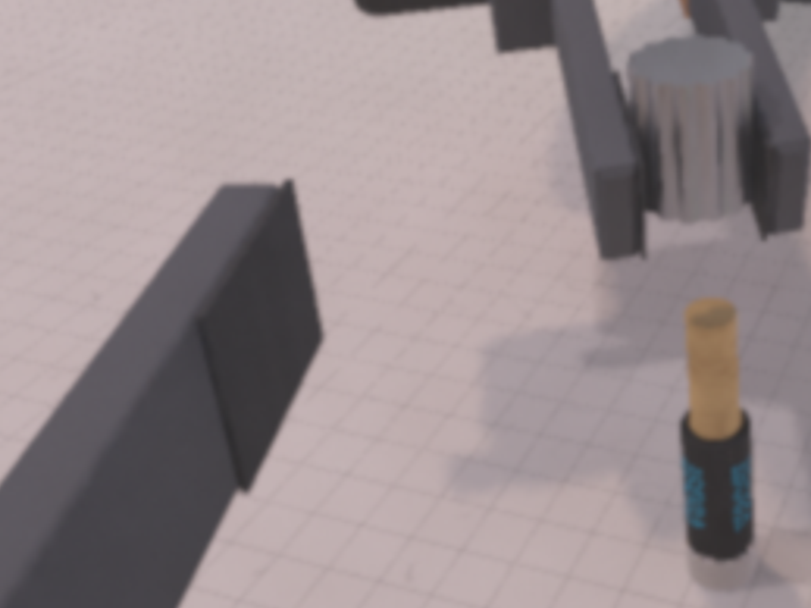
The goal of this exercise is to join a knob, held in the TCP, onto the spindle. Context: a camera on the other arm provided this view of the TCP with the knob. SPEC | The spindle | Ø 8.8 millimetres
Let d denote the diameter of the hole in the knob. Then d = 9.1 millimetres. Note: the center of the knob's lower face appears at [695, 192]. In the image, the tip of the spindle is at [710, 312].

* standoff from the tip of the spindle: 24 mm
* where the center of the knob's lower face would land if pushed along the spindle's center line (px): [701, 314]
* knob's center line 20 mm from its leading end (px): [690, 78]
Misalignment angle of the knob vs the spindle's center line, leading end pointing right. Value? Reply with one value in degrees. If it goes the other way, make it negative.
0
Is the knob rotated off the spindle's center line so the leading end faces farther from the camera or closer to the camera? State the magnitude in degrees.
0 degrees
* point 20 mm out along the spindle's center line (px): [706, 210]
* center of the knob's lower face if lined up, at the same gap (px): [705, 190]
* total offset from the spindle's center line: 2 mm
